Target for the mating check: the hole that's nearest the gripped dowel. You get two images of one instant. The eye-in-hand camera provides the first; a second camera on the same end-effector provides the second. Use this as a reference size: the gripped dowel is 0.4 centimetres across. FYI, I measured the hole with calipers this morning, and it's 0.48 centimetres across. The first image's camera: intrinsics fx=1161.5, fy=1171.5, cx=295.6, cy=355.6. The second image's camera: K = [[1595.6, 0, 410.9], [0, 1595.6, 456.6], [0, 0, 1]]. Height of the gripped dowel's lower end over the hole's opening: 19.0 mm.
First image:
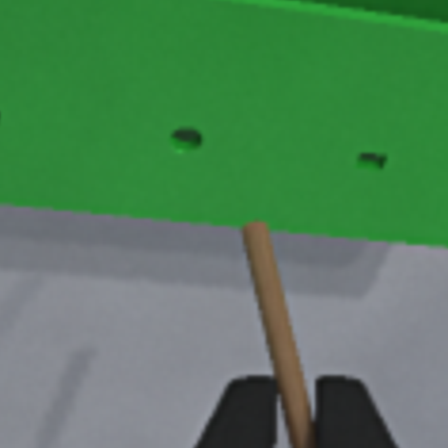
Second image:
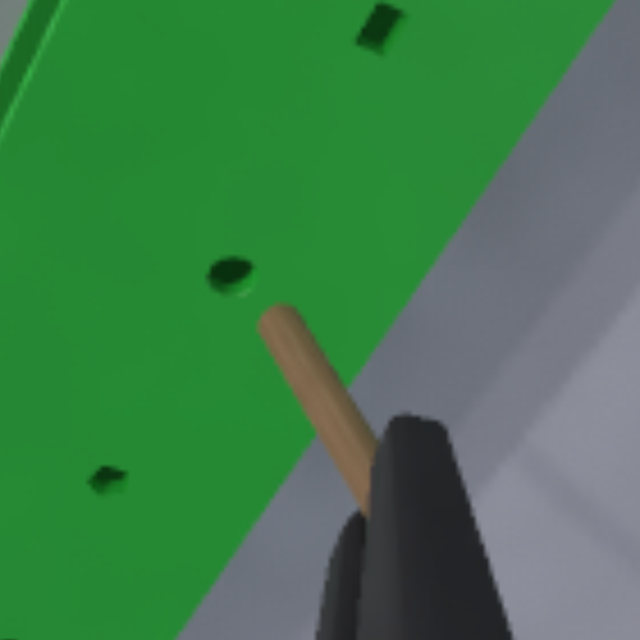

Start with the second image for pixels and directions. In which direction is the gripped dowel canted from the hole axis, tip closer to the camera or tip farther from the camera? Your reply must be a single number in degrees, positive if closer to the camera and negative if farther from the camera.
-3
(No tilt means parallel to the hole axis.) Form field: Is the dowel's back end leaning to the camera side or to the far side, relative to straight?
The back end leans 3° to the camera side.
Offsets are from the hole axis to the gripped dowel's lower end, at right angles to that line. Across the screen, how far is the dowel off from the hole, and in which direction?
4 mm to the right
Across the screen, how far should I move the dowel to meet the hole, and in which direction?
4 mm to the left
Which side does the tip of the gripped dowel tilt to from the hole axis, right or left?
left
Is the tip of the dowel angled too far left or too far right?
Too far left
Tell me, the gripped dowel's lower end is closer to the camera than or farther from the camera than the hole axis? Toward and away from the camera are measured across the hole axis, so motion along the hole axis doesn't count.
closer
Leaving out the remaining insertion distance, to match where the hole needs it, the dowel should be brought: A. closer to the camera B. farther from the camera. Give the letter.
B
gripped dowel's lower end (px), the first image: (254, 227)
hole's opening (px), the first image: (186, 140)
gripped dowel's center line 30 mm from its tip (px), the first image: (297, 412)
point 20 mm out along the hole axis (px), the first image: (192, 235)
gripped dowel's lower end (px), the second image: (278, 321)
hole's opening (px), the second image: (232, 277)
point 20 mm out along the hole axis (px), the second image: (252, 405)
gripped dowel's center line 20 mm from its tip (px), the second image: (357, 452)
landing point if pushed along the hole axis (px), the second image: (256, 203)
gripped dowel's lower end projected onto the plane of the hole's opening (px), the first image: (244, 137)
